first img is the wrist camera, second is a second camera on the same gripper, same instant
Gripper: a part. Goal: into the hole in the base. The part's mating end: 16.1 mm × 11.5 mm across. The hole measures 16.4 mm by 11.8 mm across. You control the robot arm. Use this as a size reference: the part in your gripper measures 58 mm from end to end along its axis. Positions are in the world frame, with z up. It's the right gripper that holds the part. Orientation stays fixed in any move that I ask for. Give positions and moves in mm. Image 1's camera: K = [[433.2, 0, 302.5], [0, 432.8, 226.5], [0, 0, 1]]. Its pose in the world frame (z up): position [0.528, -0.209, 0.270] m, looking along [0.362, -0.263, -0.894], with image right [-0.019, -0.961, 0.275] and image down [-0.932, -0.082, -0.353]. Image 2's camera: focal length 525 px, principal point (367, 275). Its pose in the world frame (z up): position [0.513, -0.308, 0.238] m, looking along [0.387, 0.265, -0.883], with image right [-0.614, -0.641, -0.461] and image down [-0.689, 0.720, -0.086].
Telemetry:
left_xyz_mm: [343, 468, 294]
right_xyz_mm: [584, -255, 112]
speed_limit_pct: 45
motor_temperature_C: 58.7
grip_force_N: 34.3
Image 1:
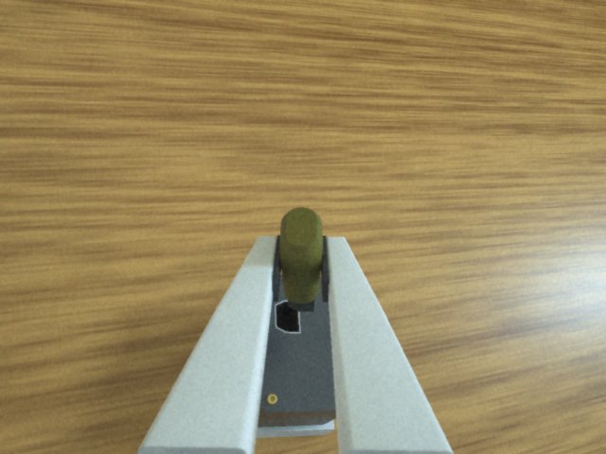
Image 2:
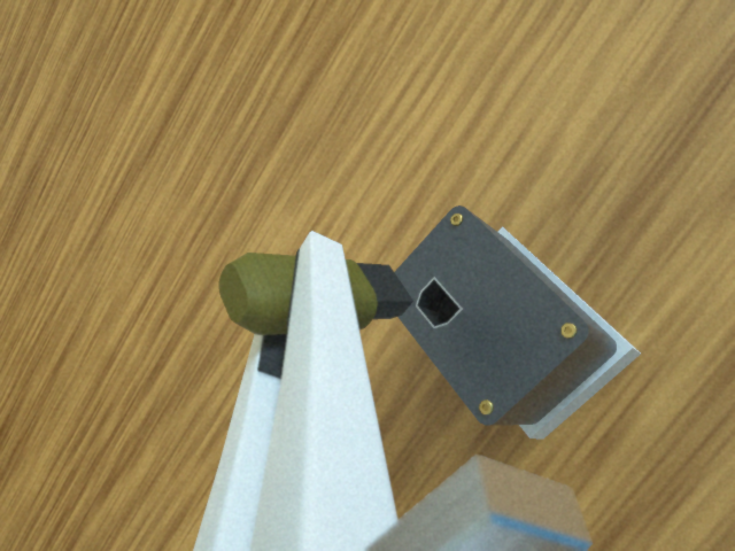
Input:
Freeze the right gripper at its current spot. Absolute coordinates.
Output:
[584, -255, 112]
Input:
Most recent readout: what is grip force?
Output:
34.3 N
